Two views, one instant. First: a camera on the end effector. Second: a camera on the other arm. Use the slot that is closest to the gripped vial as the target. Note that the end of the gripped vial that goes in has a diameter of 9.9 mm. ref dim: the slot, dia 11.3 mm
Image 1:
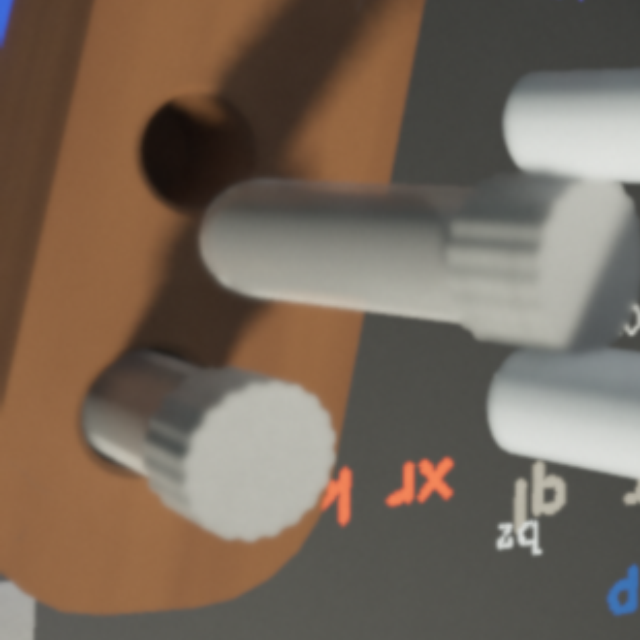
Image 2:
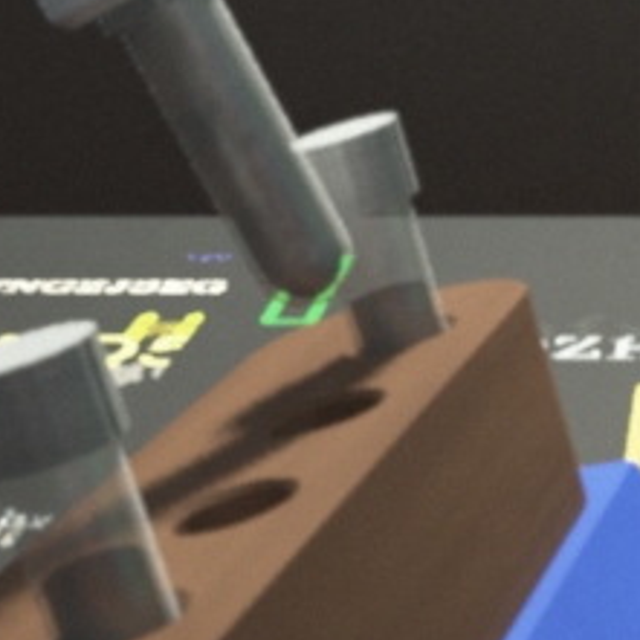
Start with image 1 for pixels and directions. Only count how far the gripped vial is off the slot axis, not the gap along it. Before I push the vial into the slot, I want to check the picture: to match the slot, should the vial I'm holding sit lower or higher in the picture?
higher
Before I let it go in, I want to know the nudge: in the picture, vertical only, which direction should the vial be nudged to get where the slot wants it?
Up
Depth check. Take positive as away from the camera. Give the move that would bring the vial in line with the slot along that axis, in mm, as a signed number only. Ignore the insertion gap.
+1.2
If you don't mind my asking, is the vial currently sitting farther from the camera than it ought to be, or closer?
closer
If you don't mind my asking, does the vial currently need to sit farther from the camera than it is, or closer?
farther
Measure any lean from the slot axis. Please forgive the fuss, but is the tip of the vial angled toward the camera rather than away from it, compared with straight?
Yes
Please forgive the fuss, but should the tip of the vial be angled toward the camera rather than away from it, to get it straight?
No
